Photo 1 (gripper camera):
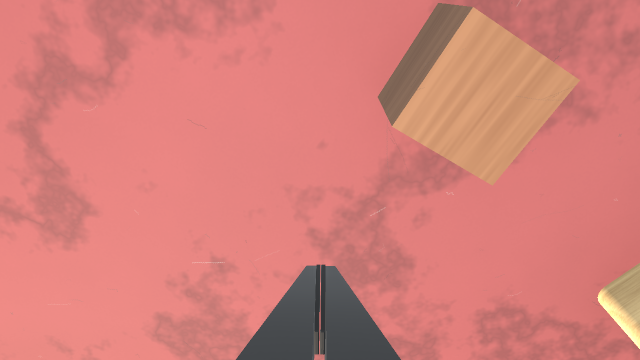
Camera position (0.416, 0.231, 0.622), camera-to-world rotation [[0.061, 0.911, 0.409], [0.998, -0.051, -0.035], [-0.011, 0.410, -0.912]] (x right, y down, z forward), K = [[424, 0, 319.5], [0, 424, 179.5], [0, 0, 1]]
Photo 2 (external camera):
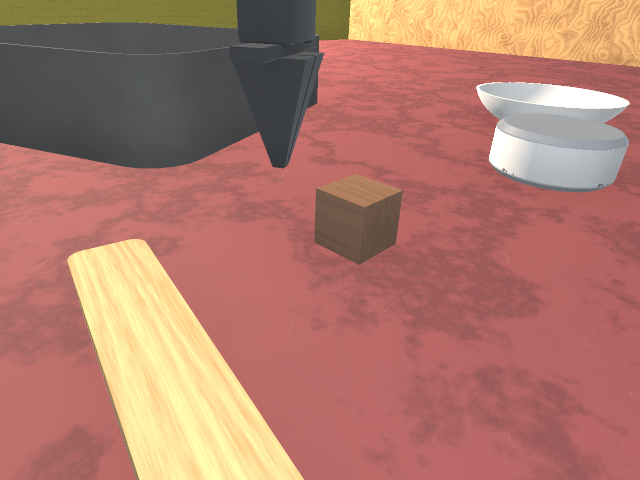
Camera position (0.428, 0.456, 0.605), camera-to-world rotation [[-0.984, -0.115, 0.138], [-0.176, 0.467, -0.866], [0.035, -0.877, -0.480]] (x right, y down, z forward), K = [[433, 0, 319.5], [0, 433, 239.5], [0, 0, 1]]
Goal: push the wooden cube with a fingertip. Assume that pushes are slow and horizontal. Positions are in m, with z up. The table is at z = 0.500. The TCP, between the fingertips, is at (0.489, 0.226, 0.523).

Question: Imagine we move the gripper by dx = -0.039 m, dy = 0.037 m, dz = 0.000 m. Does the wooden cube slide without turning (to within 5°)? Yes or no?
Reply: No
